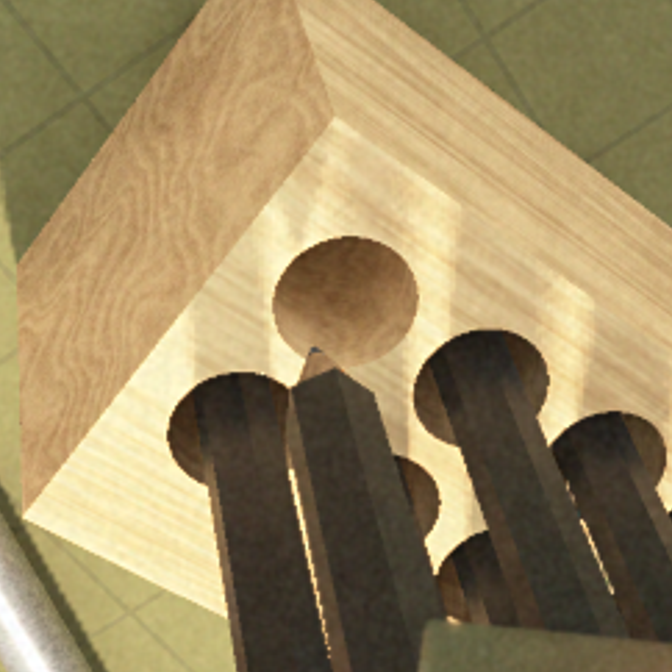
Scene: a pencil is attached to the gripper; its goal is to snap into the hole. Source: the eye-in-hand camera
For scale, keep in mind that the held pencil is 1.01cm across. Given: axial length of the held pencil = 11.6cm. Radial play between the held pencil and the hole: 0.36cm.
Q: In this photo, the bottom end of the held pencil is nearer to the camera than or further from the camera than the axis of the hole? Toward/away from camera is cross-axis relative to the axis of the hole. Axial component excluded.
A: nearer
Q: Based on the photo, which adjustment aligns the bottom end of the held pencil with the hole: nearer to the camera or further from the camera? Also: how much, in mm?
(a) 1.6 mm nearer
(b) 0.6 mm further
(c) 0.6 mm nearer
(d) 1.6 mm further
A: d
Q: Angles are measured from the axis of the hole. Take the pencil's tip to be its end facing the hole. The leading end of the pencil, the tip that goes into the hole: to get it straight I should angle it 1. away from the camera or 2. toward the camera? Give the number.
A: 2
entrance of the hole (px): (346, 303)
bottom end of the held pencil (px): (314, 350)
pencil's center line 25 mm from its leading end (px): (338, 446)
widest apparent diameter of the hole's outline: 148 px
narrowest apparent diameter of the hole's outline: 129 px
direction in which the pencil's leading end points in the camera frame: [-0.18, -0.53, 0.83]
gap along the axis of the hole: 10.8 mm
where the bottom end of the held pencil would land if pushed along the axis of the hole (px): (301, 303)
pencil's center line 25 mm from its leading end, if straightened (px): (347, 476)
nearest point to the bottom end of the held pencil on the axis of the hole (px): (360, 350)
